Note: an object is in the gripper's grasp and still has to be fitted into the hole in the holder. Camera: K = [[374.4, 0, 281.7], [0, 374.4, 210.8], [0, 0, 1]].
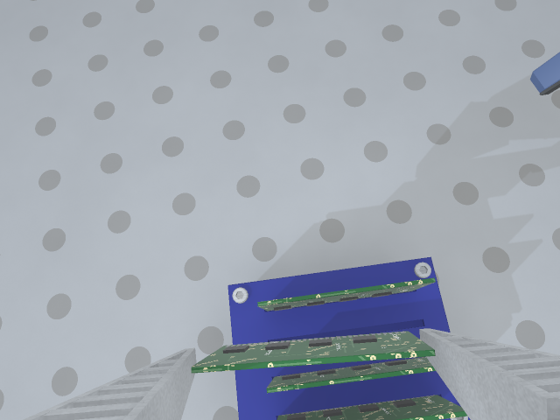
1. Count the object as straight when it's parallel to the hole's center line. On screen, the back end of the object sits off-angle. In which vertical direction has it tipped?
Down
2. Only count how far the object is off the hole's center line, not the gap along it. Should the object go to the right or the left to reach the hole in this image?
The right
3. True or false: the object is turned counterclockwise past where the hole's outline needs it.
False
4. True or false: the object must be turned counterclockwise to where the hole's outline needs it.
True
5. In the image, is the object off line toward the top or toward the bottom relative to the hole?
Toward the bottom
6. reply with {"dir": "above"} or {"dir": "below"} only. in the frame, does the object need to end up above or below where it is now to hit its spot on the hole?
{"dir": "above"}
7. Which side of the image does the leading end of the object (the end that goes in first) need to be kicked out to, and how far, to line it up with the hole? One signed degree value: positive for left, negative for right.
4°
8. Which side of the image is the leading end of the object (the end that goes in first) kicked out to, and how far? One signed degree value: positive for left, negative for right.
-4°
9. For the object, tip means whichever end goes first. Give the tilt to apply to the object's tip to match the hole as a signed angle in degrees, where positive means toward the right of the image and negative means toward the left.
-4°
